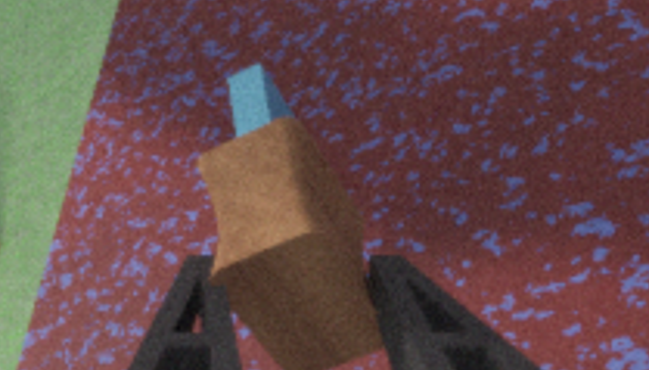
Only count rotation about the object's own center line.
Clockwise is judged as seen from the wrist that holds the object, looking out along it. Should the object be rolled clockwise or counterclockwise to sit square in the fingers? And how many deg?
32 degrees clockwise
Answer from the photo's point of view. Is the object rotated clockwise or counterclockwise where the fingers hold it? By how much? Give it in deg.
32 degrees counterclockwise
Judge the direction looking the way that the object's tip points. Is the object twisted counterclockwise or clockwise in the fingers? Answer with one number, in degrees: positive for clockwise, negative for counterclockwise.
-32
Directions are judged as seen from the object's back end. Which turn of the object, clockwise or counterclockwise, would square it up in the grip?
clockwise
